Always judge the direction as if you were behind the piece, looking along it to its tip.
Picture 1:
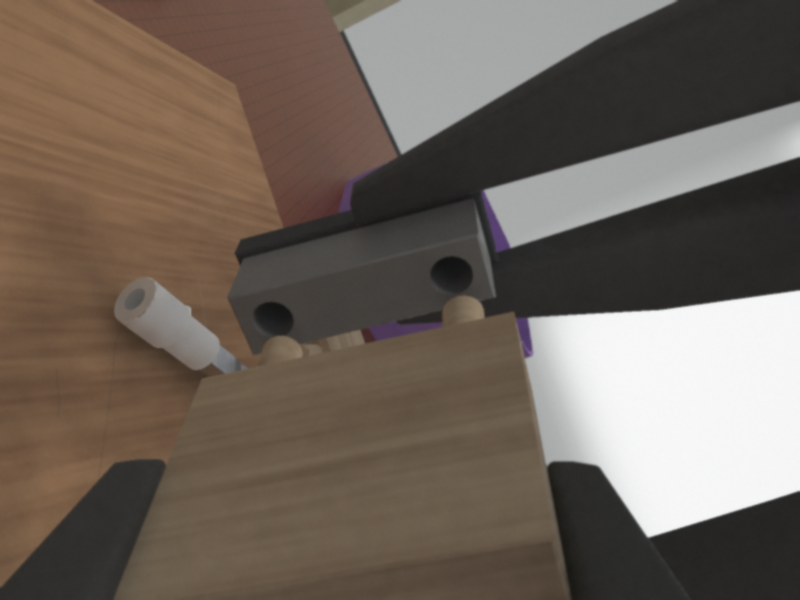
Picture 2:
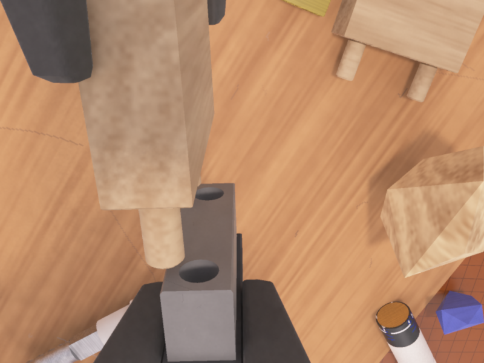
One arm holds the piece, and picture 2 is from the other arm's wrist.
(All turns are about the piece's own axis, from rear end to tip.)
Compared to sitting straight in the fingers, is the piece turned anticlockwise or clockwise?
anticlockwise
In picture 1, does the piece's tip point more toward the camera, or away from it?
away
